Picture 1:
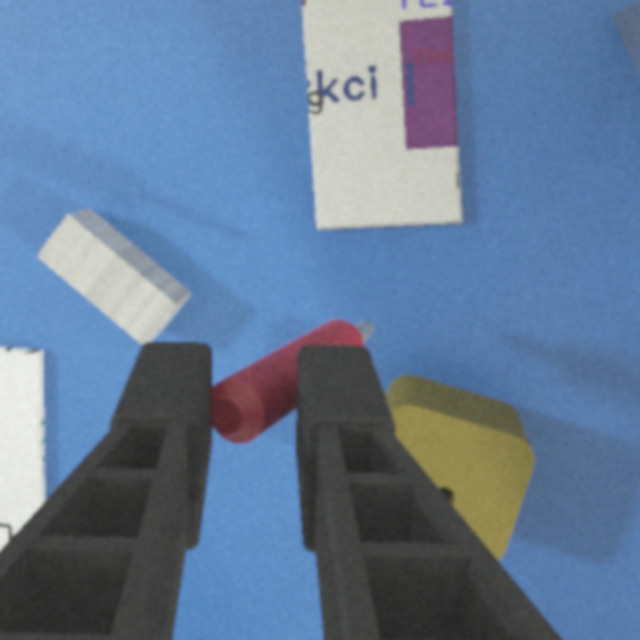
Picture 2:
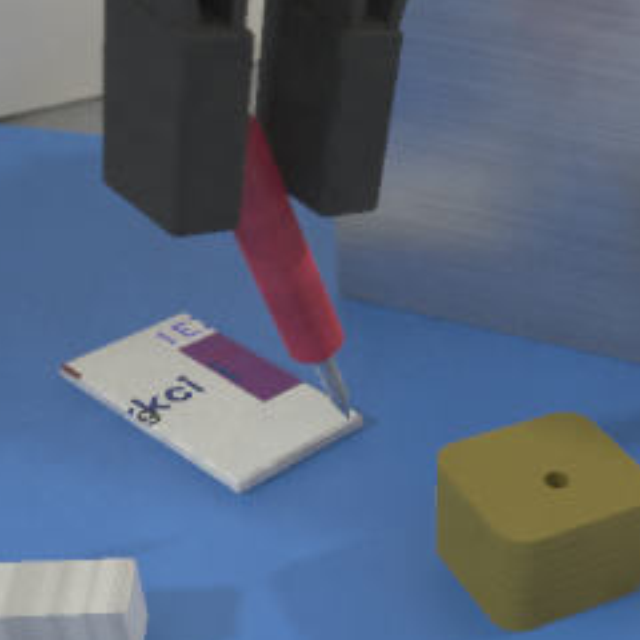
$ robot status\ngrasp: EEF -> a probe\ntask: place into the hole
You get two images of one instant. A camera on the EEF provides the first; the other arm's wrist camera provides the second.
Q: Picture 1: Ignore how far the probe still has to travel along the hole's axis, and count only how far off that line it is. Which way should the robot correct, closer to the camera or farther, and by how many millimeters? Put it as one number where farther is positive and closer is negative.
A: +33 mm
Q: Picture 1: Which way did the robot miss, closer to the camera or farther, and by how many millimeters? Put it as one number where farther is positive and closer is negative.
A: -33 mm
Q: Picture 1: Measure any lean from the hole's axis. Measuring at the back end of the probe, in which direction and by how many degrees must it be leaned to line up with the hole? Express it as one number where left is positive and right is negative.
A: -18°
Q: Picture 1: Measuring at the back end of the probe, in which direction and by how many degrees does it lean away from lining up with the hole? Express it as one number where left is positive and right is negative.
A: +18°
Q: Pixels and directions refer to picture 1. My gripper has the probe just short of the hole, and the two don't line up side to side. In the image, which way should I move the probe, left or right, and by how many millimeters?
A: Right, 12 mm
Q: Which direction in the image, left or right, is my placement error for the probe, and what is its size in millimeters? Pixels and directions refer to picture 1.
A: Left, 12 mm
